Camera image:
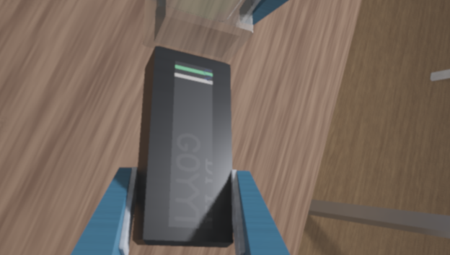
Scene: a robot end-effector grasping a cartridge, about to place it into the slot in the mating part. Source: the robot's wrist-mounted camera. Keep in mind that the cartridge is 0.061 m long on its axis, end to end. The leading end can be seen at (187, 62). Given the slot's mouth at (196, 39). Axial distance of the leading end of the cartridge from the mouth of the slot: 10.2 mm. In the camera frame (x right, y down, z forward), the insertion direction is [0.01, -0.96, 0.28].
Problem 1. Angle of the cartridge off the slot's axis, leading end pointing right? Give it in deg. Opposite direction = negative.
0.8

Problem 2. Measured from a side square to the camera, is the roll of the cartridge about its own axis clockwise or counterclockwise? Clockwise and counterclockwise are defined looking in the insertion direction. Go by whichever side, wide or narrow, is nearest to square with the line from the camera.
clockwise

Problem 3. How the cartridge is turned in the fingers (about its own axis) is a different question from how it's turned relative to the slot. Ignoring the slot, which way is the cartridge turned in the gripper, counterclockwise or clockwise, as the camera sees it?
It's turned clockwise in the gripper.

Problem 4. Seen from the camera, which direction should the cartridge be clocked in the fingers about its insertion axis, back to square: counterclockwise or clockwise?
counterclockwise

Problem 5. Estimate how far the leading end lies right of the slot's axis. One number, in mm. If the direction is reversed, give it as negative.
-3.2
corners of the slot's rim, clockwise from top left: (165, 15), (239, 36), (221, 58), (153, 42)
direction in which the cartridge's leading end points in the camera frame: [0.03, -0.96, 0.29]
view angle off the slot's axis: 53.2°
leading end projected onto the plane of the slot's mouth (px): (187, 37)
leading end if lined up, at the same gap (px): (196, 64)
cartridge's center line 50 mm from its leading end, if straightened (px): (185, 207)
